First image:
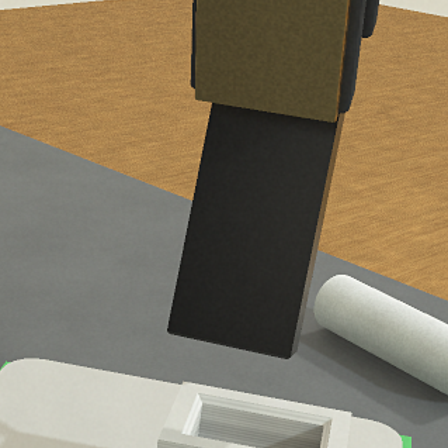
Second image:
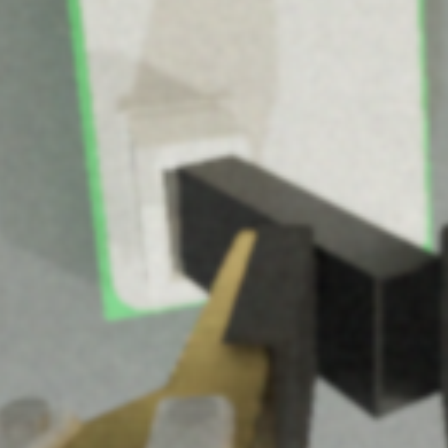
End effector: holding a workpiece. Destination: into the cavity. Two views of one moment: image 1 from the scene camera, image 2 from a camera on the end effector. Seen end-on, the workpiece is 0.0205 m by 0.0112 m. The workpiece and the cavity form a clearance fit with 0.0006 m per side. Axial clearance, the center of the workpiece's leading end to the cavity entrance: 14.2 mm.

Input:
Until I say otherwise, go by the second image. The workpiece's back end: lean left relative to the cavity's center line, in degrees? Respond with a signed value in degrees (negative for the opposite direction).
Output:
-18

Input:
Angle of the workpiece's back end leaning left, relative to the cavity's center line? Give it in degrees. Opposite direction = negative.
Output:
-18

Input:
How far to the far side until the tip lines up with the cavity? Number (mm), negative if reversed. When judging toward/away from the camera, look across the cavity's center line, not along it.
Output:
6.1

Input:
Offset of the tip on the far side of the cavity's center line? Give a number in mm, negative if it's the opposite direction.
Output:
-6.1
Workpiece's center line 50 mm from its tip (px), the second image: (374, 316)
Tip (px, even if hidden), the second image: (206, 213)
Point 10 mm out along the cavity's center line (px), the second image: (206, 237)
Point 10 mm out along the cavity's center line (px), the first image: (266, 372)

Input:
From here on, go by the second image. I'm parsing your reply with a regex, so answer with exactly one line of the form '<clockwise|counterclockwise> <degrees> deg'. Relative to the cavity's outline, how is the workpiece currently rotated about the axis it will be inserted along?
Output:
clockwise 3 deg

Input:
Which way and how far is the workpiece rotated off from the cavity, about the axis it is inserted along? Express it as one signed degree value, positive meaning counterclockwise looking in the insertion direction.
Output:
-3°
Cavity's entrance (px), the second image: (199, 219)
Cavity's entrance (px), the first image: (258, 425)
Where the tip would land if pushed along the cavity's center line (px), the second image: (195, 188)
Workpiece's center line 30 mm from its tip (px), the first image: (268, 165)
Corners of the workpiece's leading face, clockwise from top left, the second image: (177, 165), (230, 155), (233, 257), (181, 271)

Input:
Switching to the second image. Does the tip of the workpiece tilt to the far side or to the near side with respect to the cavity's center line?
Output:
Near side

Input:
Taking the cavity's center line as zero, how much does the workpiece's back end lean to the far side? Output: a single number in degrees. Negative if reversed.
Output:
7
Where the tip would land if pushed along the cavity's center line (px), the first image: (222, 419)
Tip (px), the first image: (232, 344)

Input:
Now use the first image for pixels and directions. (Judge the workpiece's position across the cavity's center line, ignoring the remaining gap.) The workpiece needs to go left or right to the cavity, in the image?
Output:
Right

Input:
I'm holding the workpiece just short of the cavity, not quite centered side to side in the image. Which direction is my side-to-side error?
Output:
Leftward.
